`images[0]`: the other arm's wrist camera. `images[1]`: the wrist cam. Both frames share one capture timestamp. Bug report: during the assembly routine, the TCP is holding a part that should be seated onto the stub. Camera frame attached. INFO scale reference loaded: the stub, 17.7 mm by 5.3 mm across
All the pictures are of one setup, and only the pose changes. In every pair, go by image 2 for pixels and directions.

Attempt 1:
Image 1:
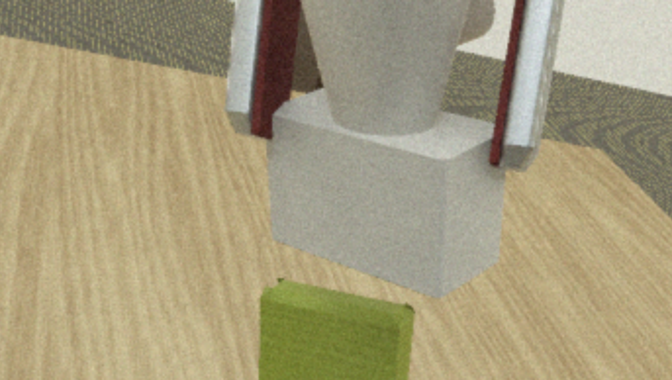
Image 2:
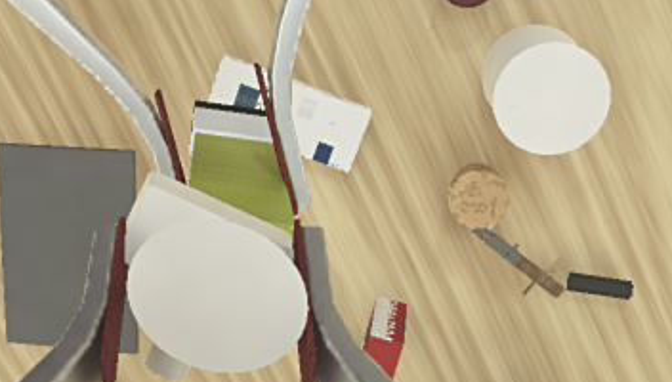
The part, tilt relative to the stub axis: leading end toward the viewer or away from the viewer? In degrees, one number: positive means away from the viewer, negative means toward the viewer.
6.1
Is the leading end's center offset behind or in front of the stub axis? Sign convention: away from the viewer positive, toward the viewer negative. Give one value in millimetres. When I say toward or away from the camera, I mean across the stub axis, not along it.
-2.7
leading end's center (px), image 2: (206, 234)
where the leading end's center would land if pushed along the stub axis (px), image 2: (206, 220)

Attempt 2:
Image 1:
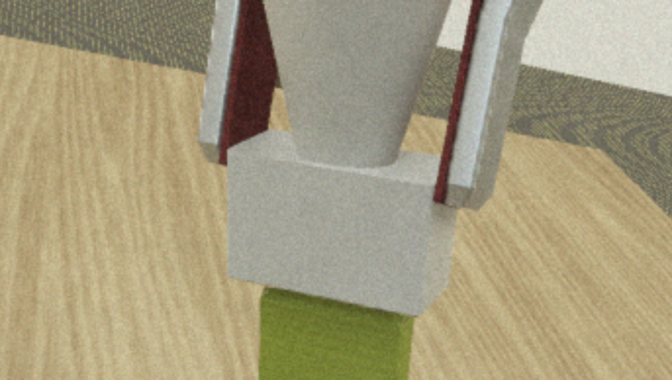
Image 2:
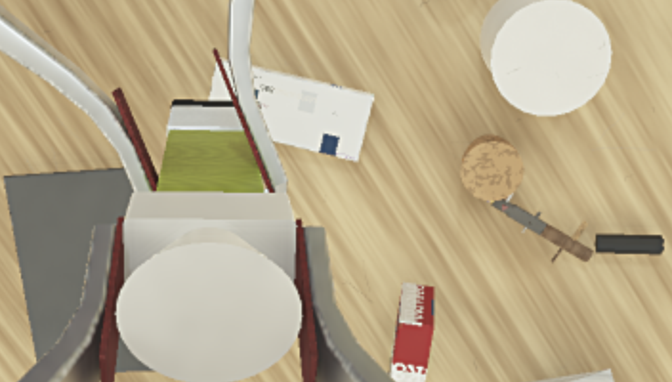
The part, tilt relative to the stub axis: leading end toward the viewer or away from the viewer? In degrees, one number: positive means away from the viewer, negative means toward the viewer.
0.0
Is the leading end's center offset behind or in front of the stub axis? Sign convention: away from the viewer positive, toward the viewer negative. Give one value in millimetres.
0.0
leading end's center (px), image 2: (210, 227)
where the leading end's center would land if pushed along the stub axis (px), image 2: (210, 224)

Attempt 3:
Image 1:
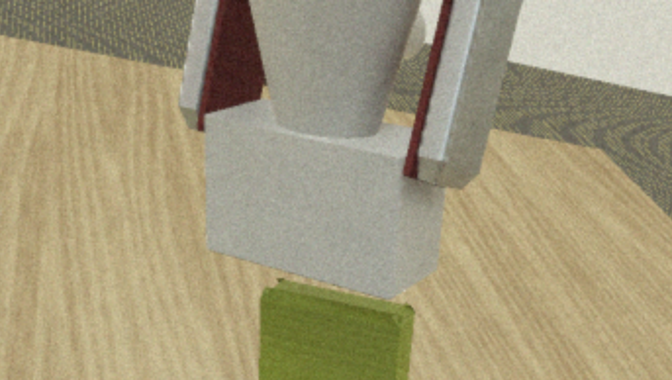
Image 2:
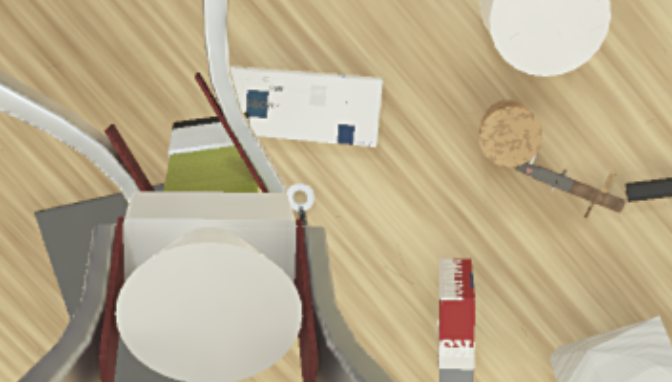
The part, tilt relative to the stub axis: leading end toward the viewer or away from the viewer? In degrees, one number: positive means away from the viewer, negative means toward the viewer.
0.0
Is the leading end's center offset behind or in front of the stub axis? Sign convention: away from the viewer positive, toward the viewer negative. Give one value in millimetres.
-4.8
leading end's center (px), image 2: (210, 227)
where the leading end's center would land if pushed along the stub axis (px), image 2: (210, 217)

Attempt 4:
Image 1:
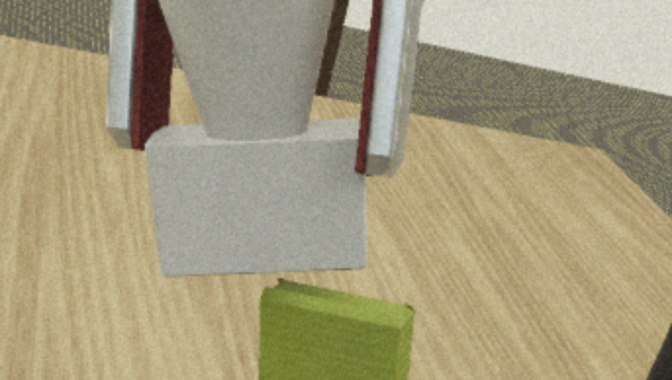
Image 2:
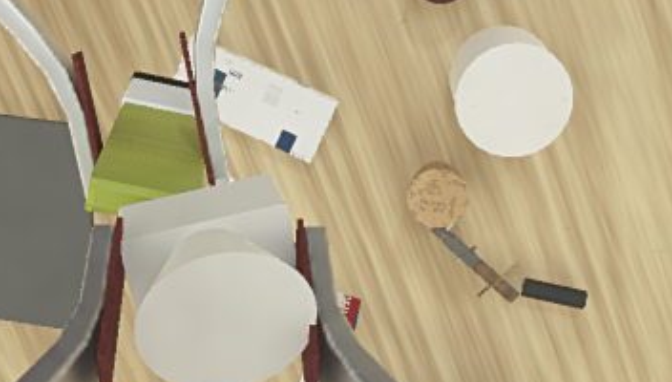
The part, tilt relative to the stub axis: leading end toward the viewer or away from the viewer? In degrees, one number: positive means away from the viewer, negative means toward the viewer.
-0.5
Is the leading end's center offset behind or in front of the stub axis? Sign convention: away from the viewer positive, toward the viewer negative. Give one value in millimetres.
0.6
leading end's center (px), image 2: (202, 224)
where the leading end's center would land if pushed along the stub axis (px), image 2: (202, 218)
